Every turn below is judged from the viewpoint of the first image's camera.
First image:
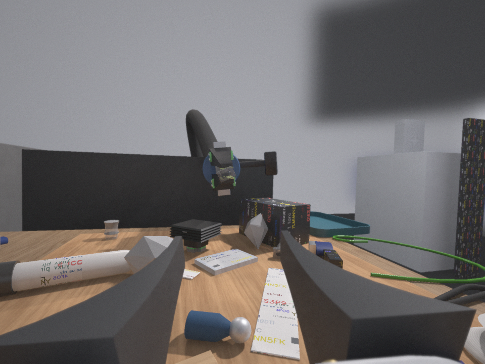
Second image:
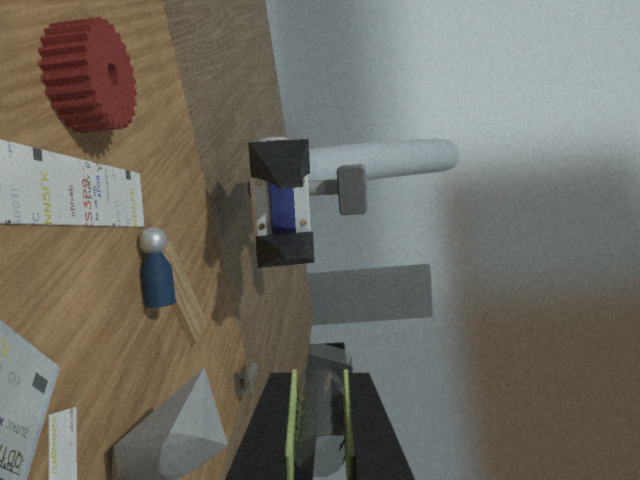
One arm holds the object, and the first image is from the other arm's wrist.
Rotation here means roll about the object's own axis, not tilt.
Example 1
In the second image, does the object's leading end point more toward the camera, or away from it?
away
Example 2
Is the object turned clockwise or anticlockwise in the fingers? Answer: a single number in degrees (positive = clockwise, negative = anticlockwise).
-18
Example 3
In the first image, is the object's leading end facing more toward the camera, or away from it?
toward
